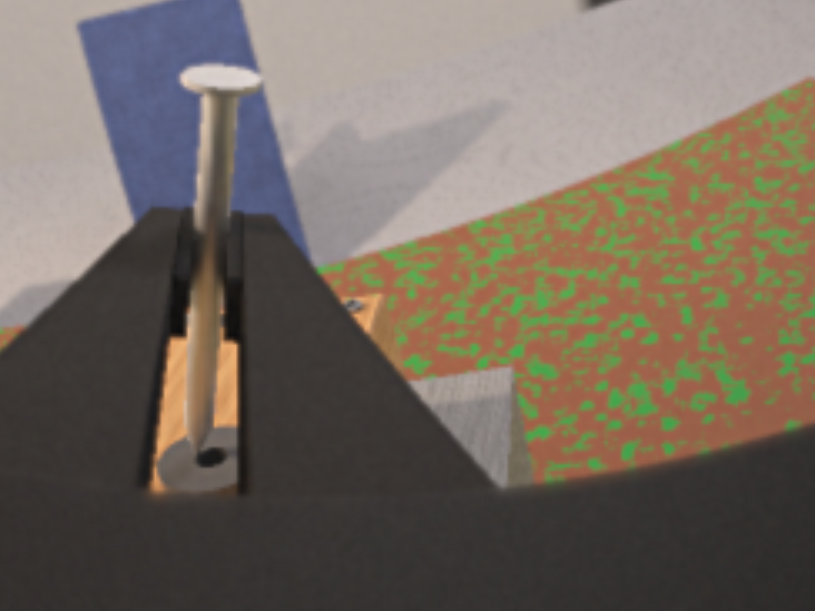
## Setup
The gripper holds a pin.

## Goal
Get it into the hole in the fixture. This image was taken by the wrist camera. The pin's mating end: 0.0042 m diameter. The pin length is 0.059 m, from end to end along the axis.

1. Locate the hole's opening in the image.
(211, 457)
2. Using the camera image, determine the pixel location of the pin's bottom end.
(196, 453)
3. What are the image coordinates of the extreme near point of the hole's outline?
(215, 466)
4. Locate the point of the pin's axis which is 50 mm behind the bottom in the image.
(217, 148)
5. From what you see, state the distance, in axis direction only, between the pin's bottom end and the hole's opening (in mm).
0.3 mm
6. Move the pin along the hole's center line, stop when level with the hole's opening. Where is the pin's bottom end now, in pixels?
(197, 454)
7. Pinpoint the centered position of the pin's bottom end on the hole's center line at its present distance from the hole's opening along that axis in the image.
(211, 455)
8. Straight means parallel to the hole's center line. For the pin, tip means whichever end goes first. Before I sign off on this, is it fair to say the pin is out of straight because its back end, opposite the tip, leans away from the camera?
No
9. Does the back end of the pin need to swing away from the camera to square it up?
Yes
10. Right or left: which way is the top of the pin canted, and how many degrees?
Right, 16.7 degrees
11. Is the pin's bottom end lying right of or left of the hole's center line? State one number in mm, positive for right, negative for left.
-1.8
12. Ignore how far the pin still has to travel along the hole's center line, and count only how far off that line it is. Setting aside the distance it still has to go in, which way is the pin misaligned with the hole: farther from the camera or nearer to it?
Farther
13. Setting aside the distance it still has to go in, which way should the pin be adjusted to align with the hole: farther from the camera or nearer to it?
Nearer
